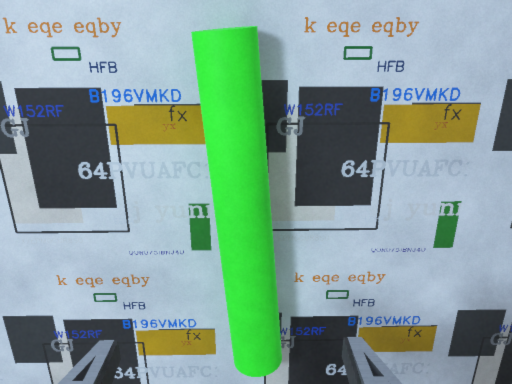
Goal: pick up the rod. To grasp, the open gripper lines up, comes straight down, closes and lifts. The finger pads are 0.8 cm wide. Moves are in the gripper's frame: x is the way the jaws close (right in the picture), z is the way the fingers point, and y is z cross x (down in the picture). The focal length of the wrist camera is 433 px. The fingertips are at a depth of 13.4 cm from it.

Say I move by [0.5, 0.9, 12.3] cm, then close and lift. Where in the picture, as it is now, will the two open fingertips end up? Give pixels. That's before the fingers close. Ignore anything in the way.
[187, 210] and [306, 209]

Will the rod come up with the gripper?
Yes.
